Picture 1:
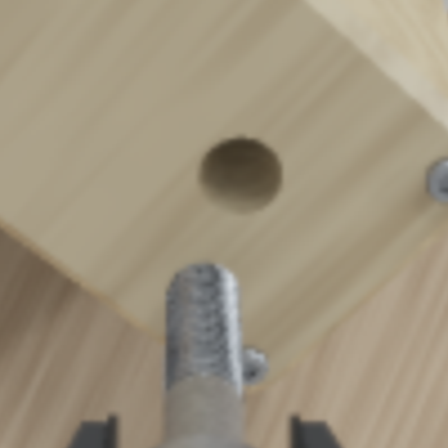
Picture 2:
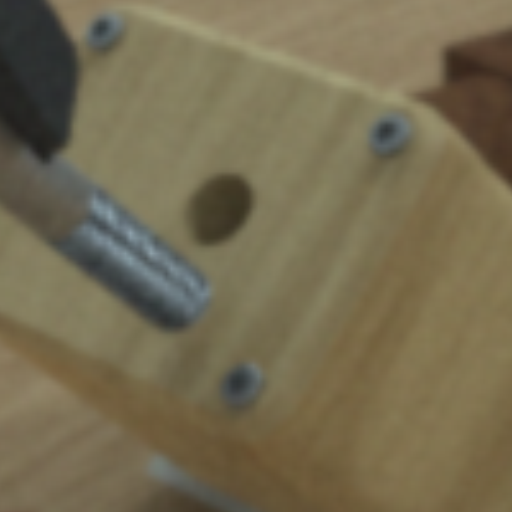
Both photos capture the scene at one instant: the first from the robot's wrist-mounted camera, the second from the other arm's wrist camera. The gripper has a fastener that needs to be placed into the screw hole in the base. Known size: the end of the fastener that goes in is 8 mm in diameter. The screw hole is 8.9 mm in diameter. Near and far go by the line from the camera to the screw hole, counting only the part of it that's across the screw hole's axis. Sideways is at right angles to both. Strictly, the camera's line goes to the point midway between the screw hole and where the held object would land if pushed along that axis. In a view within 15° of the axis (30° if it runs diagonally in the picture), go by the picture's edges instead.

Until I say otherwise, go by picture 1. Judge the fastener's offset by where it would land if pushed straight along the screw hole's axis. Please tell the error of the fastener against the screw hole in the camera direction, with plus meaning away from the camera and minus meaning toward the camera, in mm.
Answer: +12 mm

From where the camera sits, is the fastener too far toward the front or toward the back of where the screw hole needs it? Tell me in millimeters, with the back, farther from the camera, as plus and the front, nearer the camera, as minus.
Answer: +12 mm

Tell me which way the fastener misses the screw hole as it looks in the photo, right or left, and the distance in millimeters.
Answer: Left, 4 millimeters

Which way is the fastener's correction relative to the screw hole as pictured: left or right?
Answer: Right

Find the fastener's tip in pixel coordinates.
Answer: (203, 292)

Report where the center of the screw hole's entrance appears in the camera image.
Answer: (240, 176)

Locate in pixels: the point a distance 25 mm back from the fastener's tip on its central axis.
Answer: (203, 426)

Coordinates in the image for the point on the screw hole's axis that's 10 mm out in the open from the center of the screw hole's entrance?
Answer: (242, 223)

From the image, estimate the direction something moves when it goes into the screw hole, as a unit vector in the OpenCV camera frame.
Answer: [0.00, -0.63, 0.78]

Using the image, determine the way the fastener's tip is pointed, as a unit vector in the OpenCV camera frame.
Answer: [0.01, -0.62, 0.79]

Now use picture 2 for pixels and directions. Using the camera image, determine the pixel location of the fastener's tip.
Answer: (181, 302)

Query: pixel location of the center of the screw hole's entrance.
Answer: (218, 209)

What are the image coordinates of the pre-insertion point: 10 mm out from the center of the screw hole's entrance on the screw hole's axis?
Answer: (169, 166)

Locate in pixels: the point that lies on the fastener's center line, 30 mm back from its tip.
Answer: (14, 167)

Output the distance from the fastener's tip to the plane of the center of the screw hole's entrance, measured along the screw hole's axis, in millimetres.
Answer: 3 mm

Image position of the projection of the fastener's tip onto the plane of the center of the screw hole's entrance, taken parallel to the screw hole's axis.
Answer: (196, 315)

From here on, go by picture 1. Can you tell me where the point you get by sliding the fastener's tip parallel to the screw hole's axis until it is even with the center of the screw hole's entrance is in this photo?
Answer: (202, 278)
